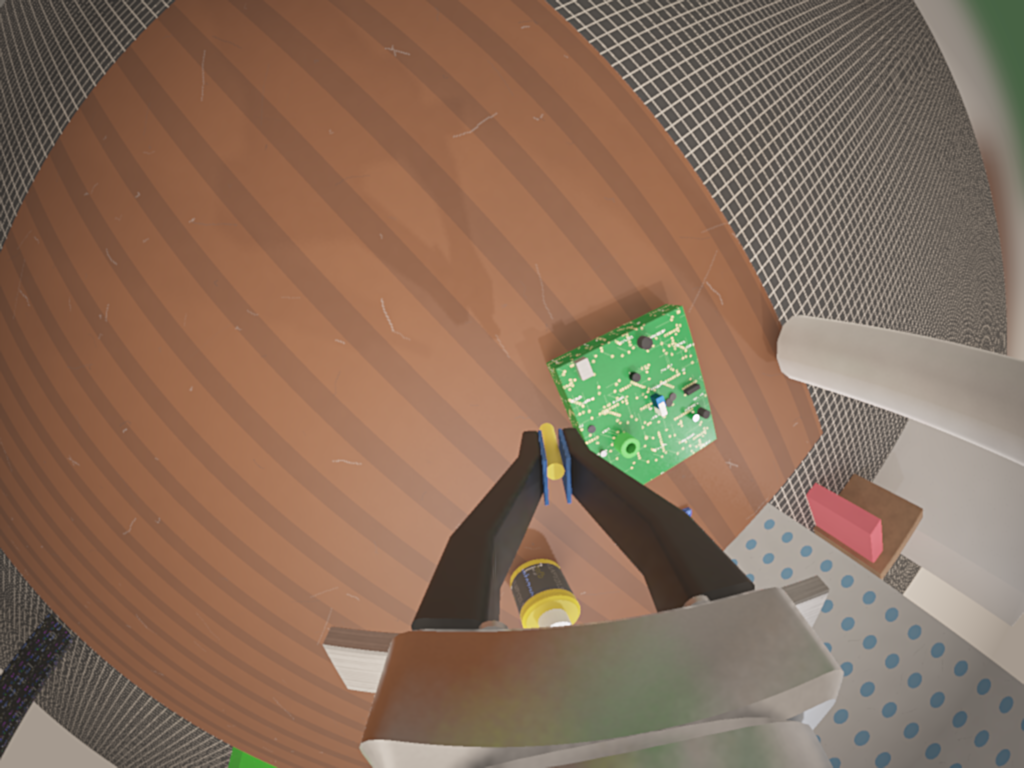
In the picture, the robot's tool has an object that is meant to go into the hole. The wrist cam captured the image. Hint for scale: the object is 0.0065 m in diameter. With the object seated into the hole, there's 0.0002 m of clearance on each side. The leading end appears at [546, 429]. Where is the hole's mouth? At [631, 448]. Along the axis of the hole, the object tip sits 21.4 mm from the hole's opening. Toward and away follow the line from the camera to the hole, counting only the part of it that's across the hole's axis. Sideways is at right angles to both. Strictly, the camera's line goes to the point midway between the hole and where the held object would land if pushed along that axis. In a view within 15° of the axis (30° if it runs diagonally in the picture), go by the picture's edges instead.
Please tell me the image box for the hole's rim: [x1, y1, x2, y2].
[625, 442, 636, 453]
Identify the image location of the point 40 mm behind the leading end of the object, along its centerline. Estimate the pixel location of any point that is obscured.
[554, 469]
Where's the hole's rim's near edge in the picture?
[627, 444]
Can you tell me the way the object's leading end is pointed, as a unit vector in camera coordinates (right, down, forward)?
[0.00, -0.25, 0.97]
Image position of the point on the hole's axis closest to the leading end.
[649, 463]
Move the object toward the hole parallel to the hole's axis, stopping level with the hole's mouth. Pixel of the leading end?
[534, 415]
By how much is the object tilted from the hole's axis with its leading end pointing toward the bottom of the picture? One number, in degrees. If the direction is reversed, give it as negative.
-9.2
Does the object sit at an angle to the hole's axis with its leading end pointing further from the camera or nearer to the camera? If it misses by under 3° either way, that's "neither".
further
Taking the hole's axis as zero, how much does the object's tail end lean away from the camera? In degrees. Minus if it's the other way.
-8.0
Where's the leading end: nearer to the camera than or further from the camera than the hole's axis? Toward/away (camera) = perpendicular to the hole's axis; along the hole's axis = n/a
nearer
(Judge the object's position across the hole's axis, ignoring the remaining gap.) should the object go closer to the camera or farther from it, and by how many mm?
farther from the camera, 57.6 mm
